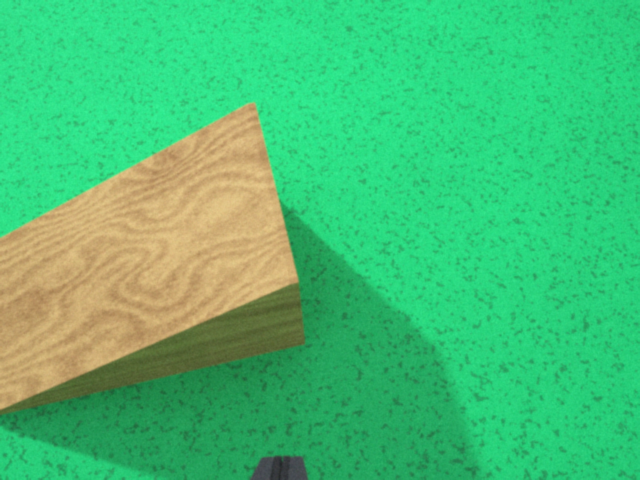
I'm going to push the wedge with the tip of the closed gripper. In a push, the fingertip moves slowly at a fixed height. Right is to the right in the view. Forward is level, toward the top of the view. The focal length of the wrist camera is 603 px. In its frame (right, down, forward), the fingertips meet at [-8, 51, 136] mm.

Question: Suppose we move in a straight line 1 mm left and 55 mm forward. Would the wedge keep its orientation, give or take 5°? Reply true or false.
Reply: false
